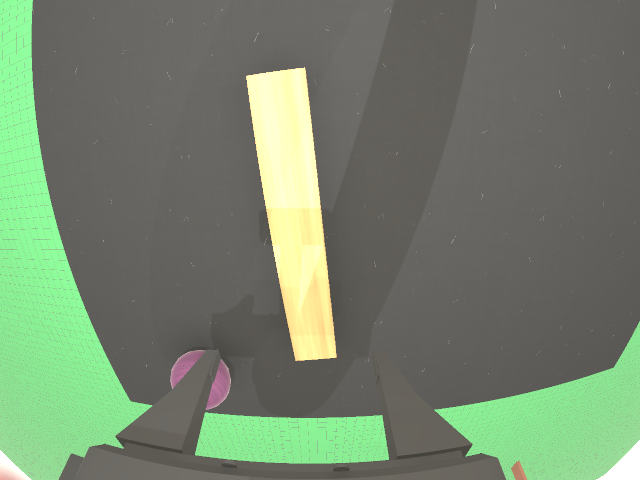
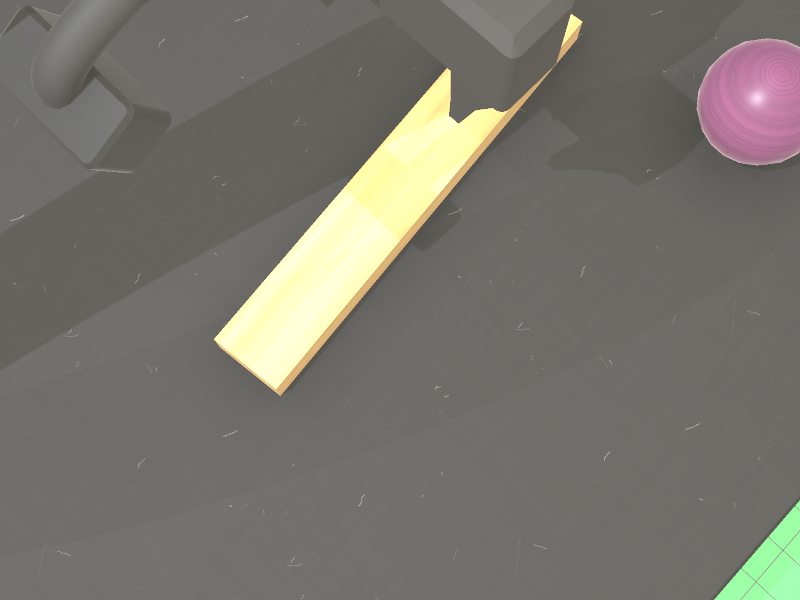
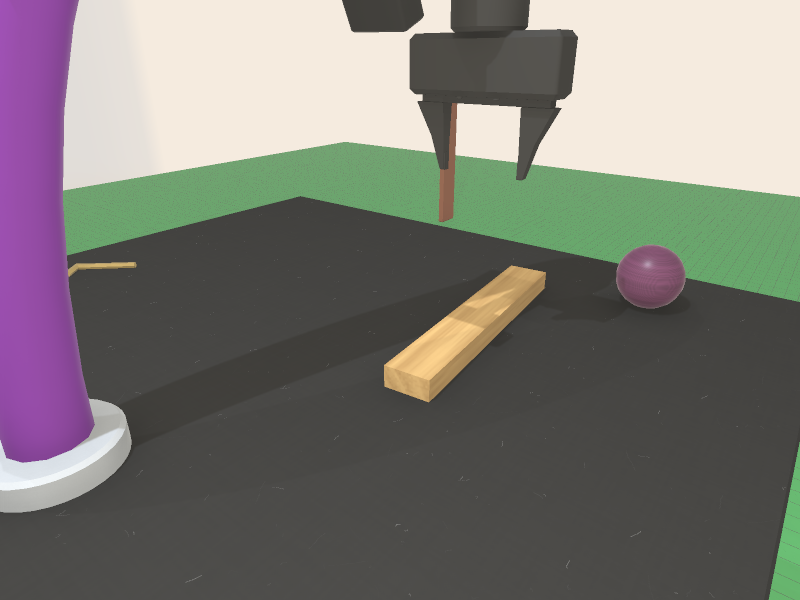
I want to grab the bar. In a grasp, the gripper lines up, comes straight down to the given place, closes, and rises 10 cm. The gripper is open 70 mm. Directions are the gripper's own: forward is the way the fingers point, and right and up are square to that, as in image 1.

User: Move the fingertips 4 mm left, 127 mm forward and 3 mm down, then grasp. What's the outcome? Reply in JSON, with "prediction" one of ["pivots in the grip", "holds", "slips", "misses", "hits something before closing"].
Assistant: {"prediction": "misses"}
